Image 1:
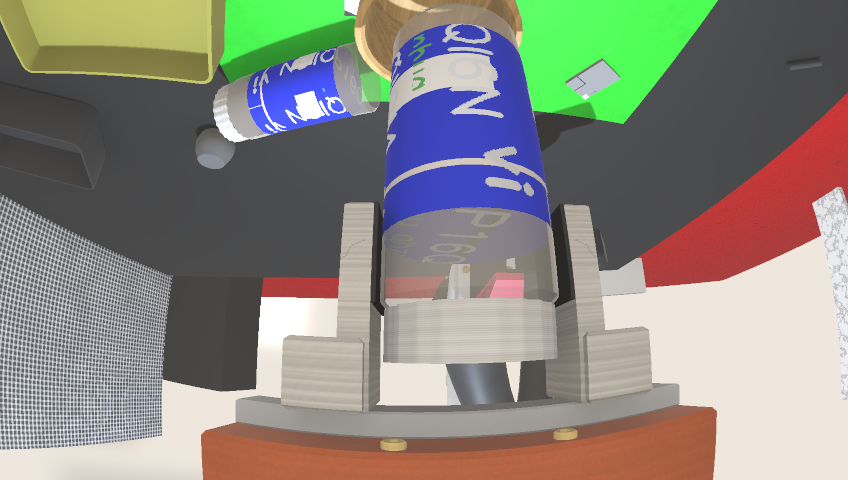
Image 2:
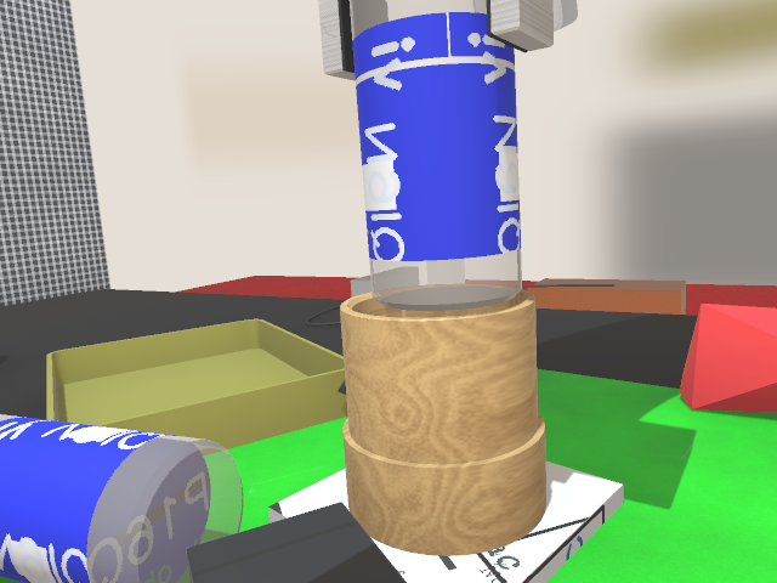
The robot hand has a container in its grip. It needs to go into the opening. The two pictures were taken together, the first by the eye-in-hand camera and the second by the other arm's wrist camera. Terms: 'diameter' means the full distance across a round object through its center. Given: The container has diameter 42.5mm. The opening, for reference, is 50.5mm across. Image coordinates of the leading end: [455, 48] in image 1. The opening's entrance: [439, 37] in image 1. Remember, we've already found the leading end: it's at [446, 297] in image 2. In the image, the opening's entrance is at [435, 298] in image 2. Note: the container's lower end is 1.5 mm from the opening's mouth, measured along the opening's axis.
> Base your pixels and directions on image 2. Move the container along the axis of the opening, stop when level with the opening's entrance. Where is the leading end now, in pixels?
[446, 302]
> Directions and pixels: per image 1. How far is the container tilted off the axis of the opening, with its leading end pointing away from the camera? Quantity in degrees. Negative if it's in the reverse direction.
-0.4
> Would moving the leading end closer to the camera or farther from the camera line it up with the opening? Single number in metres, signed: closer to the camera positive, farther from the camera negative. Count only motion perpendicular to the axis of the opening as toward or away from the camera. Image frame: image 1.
0.0044
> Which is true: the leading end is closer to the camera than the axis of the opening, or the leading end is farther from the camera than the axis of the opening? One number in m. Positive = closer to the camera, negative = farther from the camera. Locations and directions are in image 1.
-0.0044
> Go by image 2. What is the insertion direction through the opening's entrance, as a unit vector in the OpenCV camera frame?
[0.06, 0.99, 0.16]
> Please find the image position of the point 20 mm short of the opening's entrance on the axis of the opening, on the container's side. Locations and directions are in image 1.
[441, 77]
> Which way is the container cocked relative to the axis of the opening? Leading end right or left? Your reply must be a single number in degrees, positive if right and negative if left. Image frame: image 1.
0.5
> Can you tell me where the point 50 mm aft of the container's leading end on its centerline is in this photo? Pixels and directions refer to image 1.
[464, 171]
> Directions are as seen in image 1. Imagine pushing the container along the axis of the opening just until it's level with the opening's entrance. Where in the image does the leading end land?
[455, 46]
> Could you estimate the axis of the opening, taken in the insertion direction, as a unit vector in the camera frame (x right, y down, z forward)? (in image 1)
[0.00, -0.95, 0.32]
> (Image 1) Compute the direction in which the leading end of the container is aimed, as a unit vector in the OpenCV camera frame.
[0.01, -0.95, 0.32]
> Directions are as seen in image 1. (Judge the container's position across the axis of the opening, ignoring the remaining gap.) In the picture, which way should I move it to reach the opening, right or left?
left
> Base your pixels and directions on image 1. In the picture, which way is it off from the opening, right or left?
right
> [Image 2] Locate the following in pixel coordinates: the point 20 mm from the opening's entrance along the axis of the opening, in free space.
[432, 231]
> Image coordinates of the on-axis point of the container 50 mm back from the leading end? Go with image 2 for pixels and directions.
[436, 116]
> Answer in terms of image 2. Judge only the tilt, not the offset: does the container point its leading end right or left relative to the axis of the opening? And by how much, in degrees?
Right, 0.6 degrees
